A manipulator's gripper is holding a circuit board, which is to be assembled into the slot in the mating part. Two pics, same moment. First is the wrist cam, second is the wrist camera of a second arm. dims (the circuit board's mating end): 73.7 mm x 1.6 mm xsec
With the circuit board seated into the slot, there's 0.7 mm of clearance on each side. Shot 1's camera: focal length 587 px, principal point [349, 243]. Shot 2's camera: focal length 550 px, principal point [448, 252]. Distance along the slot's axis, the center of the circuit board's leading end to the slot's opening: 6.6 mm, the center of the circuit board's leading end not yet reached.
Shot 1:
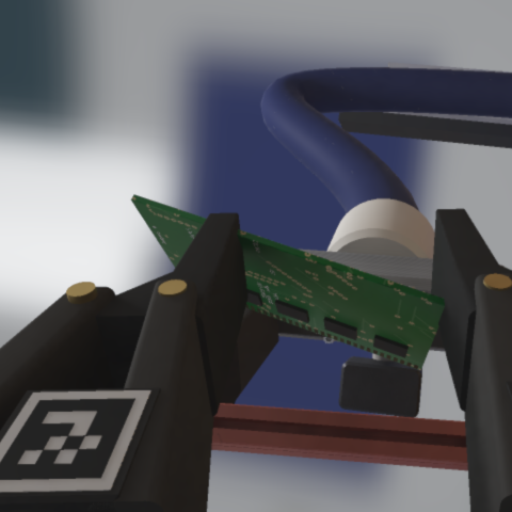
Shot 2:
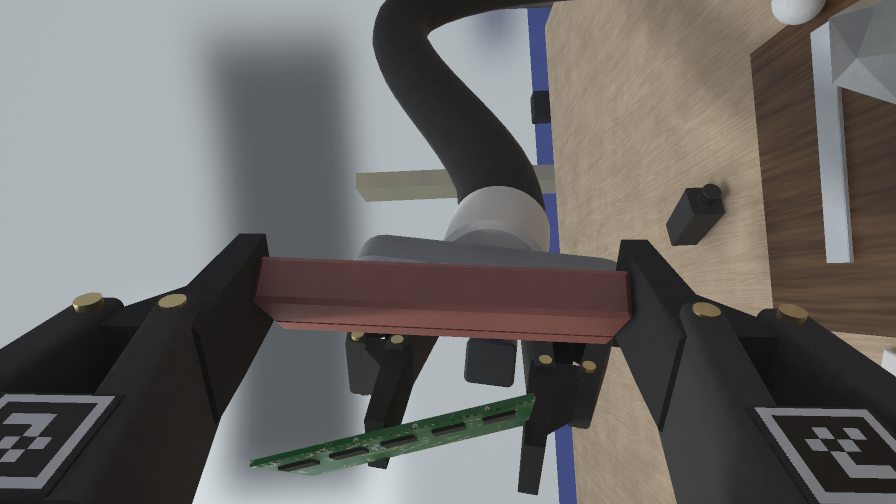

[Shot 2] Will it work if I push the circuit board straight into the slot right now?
No. Tilt the circuit board's back end 3 deg to the left, pivoting on its leading end. Turn it 16 deg anticlockwise, as seen from its back end. Shift the circuit board 13.2 mm to the right and 27.5 mm toward the top of the picture. Then slide it straight in.
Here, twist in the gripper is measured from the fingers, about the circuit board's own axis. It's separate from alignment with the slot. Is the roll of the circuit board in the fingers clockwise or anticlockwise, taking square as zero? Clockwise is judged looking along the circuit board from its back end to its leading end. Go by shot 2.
Clockwise
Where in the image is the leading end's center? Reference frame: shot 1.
[301, 325]
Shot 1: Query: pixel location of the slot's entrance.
[333, 431]
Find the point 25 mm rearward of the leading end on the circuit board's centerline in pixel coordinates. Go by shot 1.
[293, 293]
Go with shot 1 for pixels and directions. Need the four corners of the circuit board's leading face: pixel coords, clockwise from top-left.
[194, 283], [417, 363], [415, 369], [192, 288]
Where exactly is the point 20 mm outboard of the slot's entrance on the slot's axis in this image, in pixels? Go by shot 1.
[326, 419]
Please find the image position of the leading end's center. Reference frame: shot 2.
[392, 429]
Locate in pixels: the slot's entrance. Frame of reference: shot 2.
[444, 316]
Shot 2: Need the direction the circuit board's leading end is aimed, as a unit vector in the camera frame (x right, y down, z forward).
[-0.09, -0.41, -0.91]
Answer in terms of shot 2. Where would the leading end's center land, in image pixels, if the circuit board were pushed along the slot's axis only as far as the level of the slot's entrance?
[388, 427]
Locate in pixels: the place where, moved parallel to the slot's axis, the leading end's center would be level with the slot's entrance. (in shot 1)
[304, 331]
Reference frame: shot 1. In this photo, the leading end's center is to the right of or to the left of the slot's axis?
Left
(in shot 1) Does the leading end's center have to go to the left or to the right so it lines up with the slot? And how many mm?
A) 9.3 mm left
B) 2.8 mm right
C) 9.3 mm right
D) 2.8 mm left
C
